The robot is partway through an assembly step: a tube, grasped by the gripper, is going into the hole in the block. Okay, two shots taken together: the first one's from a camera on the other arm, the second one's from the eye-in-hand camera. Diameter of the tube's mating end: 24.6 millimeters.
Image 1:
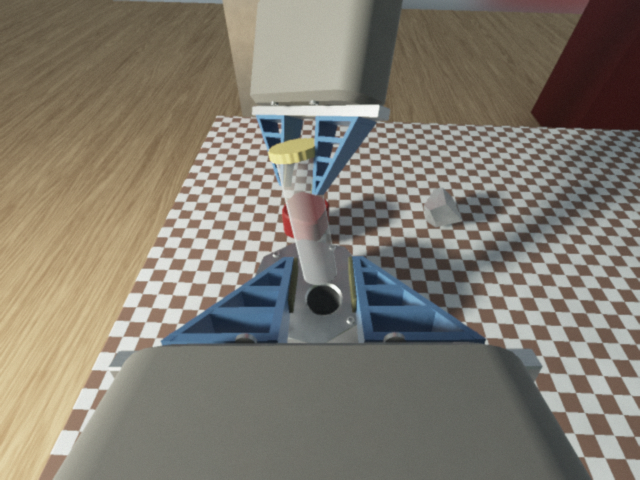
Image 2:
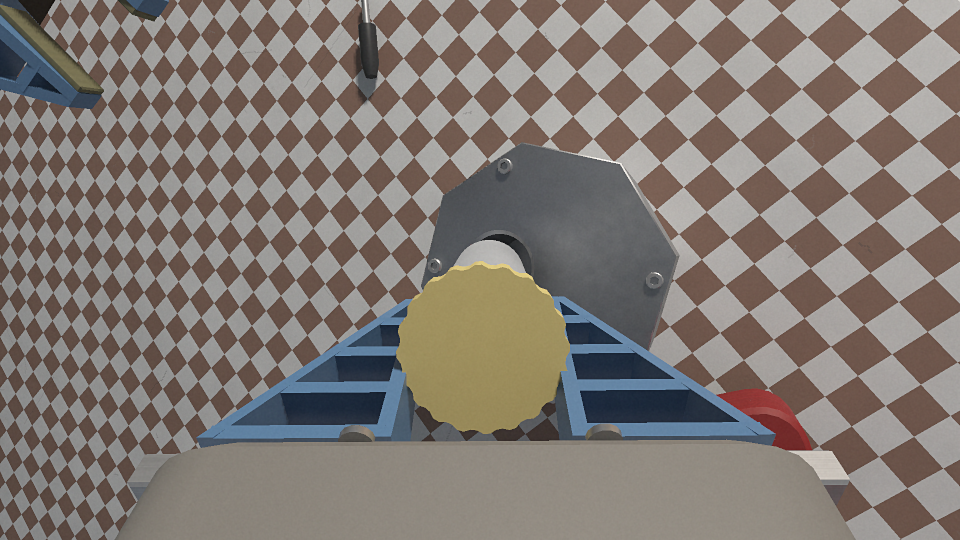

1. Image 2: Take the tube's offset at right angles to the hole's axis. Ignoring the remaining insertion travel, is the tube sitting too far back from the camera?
No.
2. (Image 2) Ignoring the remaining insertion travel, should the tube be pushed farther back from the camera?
Yes.
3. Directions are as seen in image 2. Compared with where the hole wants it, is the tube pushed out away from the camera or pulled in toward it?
Pulled in
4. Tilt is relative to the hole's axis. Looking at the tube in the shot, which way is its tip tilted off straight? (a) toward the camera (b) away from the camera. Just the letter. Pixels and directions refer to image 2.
b
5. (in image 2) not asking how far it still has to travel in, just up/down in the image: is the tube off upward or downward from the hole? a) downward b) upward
a
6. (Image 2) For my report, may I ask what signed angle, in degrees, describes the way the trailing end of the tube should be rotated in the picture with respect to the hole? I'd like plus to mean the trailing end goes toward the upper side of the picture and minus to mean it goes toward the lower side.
+8°
